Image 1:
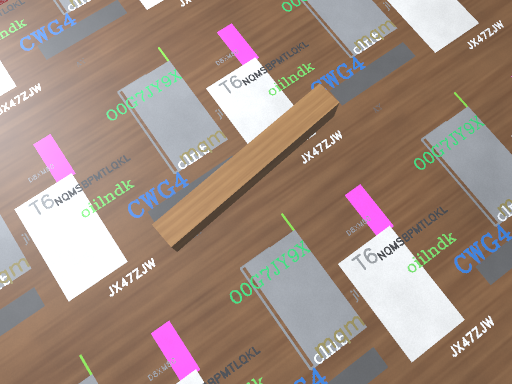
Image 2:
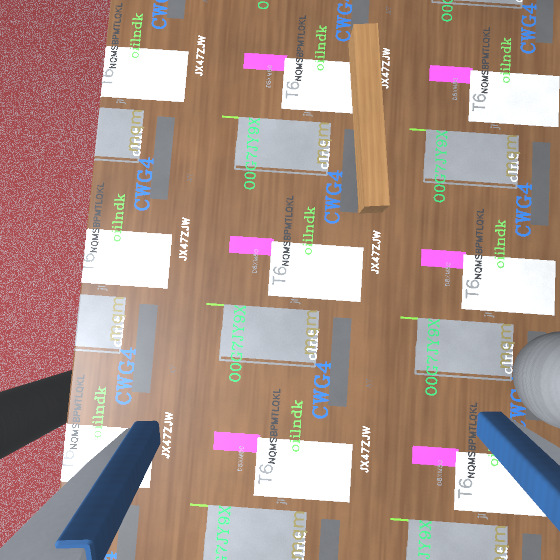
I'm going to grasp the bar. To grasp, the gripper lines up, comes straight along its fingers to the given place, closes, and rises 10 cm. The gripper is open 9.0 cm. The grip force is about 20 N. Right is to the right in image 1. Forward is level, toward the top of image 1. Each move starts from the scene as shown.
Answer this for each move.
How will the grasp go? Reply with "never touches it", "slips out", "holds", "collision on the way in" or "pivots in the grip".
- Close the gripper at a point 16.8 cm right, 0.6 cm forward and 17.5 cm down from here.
collision on the way in
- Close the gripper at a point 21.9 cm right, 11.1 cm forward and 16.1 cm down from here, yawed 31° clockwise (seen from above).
never touches it
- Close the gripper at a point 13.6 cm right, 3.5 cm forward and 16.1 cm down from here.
never touches it
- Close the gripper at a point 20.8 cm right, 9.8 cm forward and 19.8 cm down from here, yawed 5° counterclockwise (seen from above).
collision on the way in
